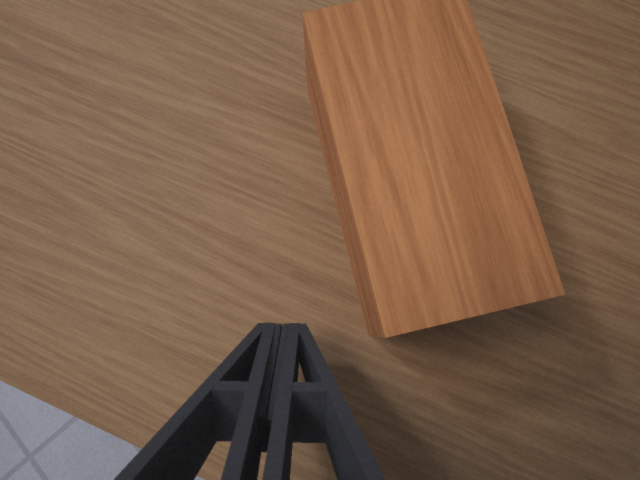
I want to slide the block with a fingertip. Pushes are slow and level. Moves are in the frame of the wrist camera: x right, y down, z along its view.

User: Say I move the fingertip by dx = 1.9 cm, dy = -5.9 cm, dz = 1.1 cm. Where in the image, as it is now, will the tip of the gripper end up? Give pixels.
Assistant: (355, 110)

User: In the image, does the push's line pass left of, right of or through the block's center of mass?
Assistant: Left of it

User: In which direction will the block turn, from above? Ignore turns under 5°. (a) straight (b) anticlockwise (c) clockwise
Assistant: c

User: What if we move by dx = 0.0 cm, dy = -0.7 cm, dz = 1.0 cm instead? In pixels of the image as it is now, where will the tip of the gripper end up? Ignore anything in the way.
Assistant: (285, 304)

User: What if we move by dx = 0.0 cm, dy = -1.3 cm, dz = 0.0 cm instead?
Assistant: (282, 284)
